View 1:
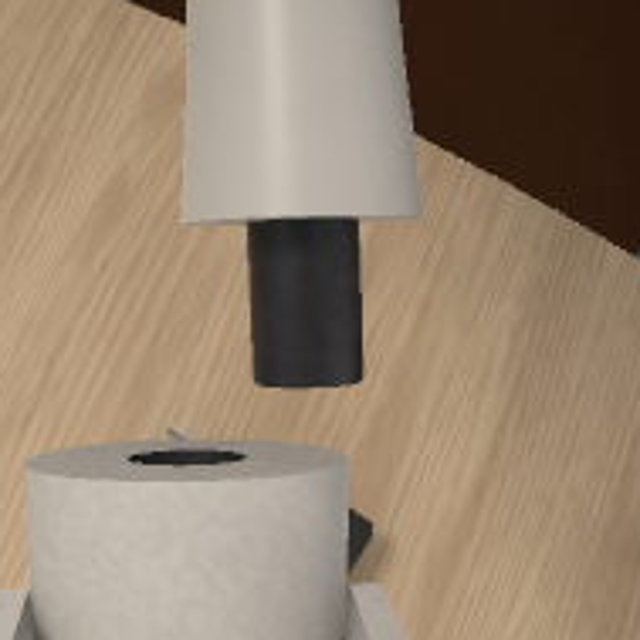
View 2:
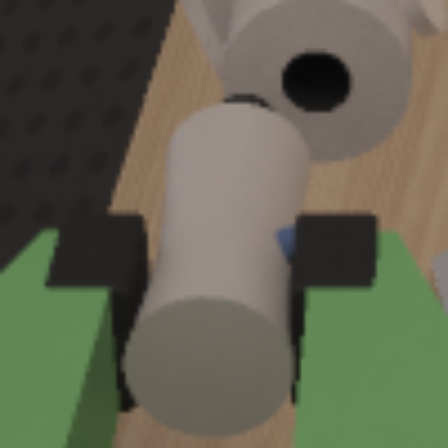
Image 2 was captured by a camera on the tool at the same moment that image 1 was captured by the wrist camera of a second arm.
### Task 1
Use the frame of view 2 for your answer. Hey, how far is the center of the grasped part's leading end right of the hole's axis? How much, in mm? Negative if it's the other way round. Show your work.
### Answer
Leading end at (245, 121), hole at (316, 82)
Gap along the axis ≈ 5.0 mm
Pushed straight in, it lands at (249, 98)
Its miss has a component of 64.7 px left
Scale that way ≈ 8.86 px/mm
Offset = 64.7 / 8.86 = 7.3 mm
Answer: -7.3
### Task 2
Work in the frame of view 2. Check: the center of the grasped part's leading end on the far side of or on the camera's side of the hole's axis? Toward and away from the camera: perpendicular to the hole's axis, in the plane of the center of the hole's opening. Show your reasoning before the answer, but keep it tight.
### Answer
View 2: leading end at (245, 121), hole at (316, 82)
View 1: leading end at (308, 382), hole at (186, 457)
Let g be the gap along the axis, d the offset away from view 2's camera, and s the offset to the right in view 2
s ≈ -7.3 mm
In view 2 it looks 5.2 mm out along the axis: 0.49 g + 0.87 d + 0.03 s = 5.2
In view 1 it looks 4.8 mm out along the axis: 0.99 g + 0.11 d + 0.07 s = 4.8
Solving: g = 5.0 mm, d = 3.4 mm
Answer: far side
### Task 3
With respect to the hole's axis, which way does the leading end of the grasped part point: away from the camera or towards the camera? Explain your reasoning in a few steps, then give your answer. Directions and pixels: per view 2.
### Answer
If it were straight, the grasped part would be seen about 31° from end-on
It's seen about 28° from end-on
Its back end leans 31 - 28 = 3° towards the camera, so its leading end points away from the camera
Answer: away
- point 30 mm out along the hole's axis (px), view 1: (179, 12)
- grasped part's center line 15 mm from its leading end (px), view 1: (299, 154)
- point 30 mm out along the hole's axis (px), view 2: (300, 227)
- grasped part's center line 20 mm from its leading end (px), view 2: (232, 210)
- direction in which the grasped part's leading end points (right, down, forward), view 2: [0.00, -0.50, 0.87]
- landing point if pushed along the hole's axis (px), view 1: (308, 457)
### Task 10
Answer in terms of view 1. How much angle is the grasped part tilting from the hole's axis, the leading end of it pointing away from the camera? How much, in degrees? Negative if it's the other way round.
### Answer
2
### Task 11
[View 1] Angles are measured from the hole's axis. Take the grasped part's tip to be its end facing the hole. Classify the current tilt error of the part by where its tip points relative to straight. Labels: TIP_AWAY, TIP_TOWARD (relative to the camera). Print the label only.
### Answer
TIP_AWAY
